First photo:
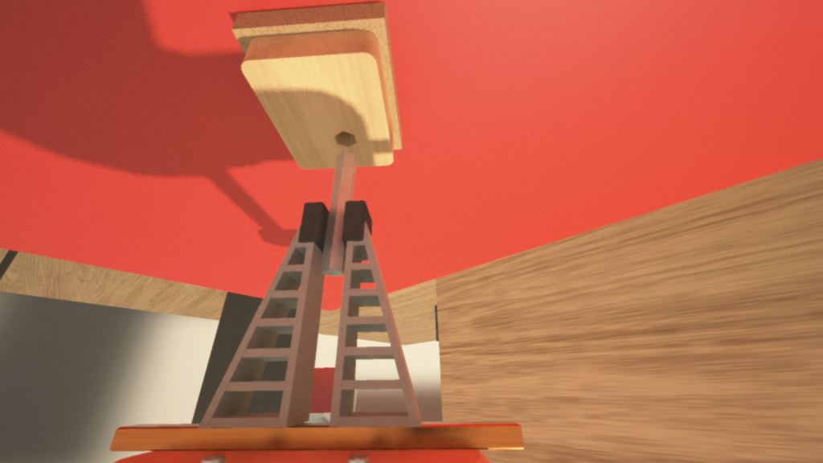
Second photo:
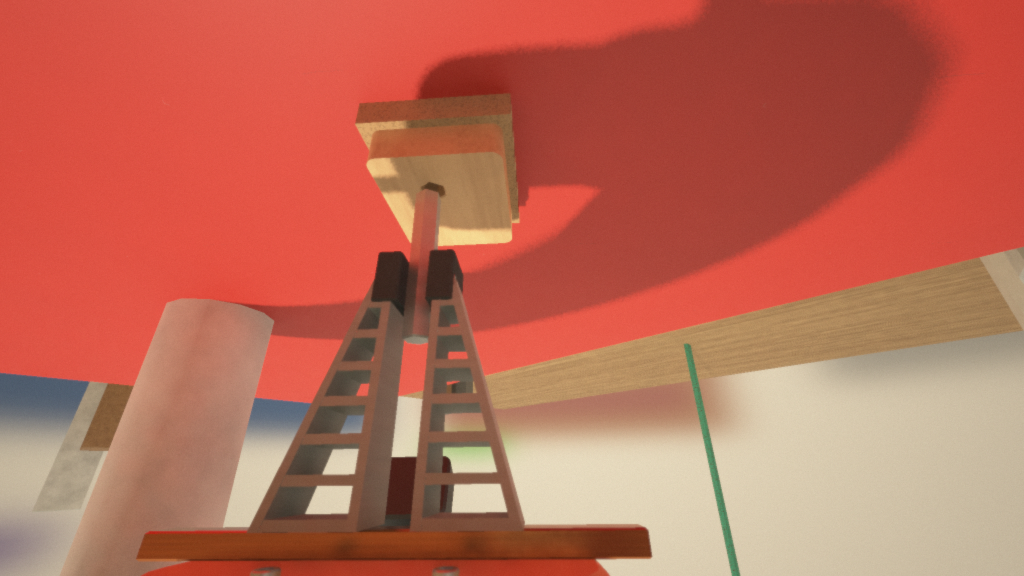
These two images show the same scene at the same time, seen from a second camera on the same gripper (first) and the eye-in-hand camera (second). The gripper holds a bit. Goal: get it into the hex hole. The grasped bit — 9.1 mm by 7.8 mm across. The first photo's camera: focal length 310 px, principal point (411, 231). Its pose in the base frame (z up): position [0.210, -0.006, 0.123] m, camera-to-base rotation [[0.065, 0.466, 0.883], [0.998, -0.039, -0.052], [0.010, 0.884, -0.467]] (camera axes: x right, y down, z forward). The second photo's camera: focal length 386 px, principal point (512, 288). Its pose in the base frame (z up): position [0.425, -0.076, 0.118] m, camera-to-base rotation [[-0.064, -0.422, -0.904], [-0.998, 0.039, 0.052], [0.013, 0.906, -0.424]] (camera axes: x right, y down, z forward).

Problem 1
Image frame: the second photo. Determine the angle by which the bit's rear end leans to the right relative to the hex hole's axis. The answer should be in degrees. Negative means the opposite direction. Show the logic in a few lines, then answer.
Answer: Tip at (428, 196)
50 mm back along its center line: (417, 326)
If it were straight, that would be at (416, 328)
The difference has a component of 1.8 px to the right
At about 3.38 px/mm, that's 1.8 / 3.38 = 0.5 mm
Its rear end leans asin(0.5 / 50) = 1° that way, so its tip points to the left
Final answer: 1
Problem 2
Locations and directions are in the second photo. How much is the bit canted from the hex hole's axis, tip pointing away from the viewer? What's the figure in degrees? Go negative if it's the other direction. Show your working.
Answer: Tip at (428, 196)
50 mm back along its center line: (417, 326)
If it were straight, that would be at (416, 328)
The difference has a component of 1.3 px toward the viewer
At about 1.07 px/mm, that's 1.3 / 1.07 = 1.2 mm
Its rear end leans asin(1.2 / 50) = 1° that way, so its tip points away from the viewer
Final answer: 1
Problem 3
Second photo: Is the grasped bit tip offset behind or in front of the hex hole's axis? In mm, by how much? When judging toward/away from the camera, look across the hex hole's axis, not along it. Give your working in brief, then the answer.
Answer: The second photo: tip at (428, 196), hex hole at (433, 191)
The first photo: tip at (347, 156), hex hole at (345, 140)
Let g be the gap along the axis, d the offset away from the second photo's camera, and s the offset to the right in the second photo
s ≈ -1.4 mm
In the second photo it looks 1.8 mm out along the axis: 0.78 g + 0.62 d = 1.8
In the first photo it looks 7.0 mm out along the axis: 0.73 g - 0.69 d + 0.01 s = 7.0
Solving: g = 5.6 mm, d = -4.2 mm
Final answer: 4.2 mm in front
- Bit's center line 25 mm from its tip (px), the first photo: (341, 204)
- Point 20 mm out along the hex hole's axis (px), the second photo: (429, 236)
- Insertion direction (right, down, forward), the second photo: [-0.01, -0.91, 0.42]
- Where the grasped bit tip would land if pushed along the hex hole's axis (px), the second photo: (430, 183)
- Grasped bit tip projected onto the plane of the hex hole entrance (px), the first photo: (348, 147)
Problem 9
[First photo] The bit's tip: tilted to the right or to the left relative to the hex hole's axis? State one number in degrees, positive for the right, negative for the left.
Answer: 1
